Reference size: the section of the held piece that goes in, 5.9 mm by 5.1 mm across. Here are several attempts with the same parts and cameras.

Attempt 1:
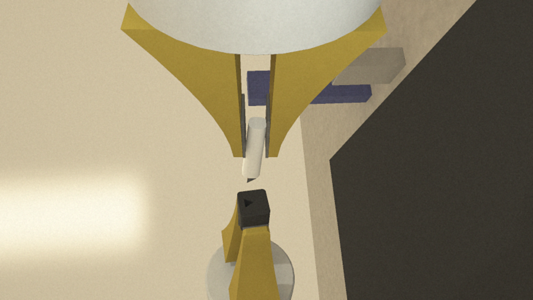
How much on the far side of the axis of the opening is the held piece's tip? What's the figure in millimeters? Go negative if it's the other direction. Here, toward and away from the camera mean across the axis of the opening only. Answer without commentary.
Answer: 3

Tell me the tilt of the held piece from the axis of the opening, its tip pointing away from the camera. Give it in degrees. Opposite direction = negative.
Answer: 9
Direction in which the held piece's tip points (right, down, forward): [-0.11, 0.56, 0.82]

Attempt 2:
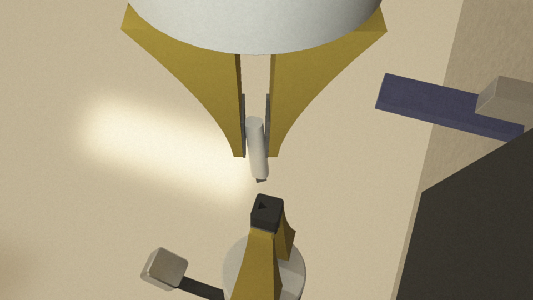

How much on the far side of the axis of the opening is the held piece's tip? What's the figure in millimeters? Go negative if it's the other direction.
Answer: -1

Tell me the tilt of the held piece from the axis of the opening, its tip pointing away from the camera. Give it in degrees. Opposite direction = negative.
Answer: 5
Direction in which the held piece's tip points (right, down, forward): [0.05, 0.57, 0.82]

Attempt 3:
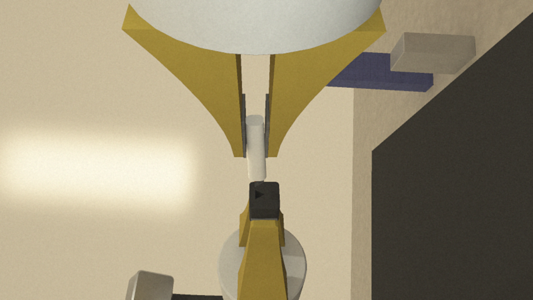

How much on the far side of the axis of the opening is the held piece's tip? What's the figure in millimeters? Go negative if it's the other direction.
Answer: 1

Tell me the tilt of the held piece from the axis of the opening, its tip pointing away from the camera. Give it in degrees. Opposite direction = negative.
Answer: 0

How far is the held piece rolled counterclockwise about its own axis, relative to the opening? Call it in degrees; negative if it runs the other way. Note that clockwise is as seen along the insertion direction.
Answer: 0
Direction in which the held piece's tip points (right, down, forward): [0.01, 0.63, 0.78]

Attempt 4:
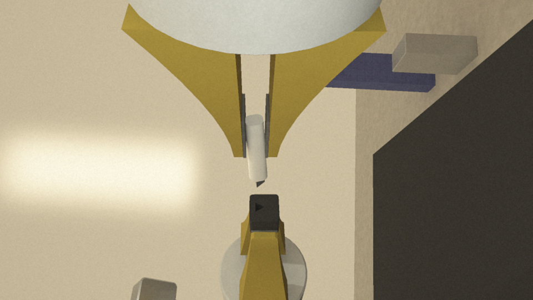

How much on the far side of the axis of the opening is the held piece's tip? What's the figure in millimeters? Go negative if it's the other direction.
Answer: 4

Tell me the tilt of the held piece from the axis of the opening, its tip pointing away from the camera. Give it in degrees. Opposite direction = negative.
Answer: 0

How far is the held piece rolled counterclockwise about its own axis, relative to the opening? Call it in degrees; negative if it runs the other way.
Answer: 11
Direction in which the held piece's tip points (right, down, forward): [0.03, 0.63, 0.77]

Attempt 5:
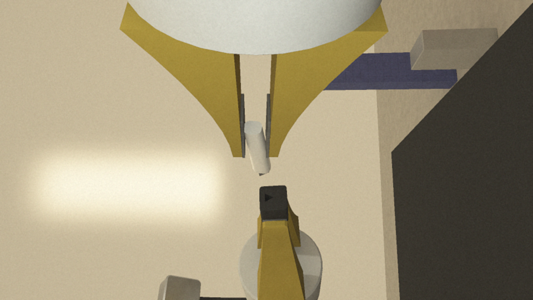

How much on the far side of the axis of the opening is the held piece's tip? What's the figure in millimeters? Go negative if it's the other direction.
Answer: -2

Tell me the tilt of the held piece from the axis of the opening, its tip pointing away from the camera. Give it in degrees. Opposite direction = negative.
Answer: 14
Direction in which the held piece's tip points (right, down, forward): [0.09, 0.44, 0.89]

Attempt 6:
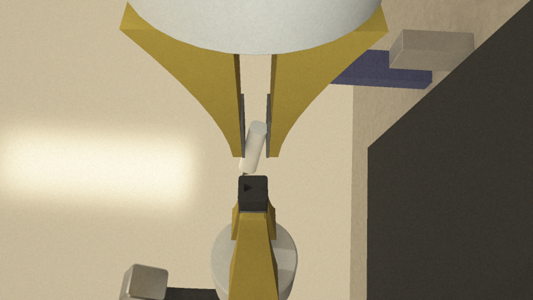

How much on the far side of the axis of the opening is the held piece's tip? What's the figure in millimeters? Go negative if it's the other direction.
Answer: 2

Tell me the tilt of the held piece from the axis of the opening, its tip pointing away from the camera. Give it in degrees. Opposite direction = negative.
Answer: 12
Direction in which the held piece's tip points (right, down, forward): [-0.16, 0.44, 0.88]

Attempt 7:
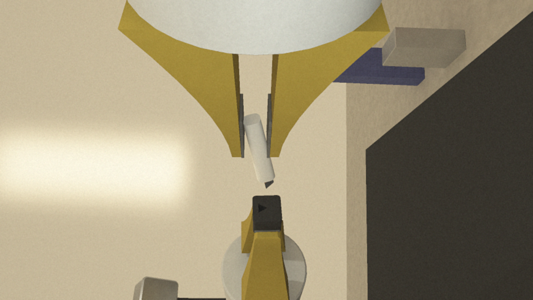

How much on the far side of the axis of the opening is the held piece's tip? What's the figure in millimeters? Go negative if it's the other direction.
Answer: 0

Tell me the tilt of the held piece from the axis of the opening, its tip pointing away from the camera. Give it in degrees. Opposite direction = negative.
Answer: -2

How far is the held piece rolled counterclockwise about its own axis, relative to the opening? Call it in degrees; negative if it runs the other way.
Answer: 10
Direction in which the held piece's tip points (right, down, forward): [0.15, 0.65, 0.75]

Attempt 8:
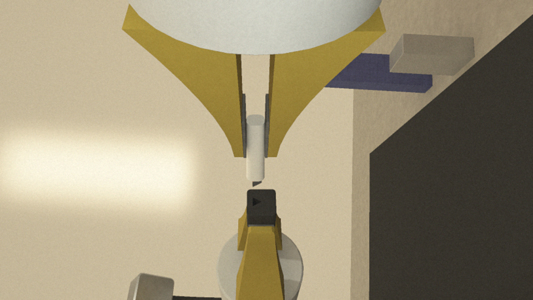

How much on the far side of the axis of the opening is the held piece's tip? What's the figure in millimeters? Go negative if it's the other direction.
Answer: 0

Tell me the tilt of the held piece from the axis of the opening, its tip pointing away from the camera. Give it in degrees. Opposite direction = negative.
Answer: 0
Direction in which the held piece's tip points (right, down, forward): [-0.02, 0.63, 0.78]
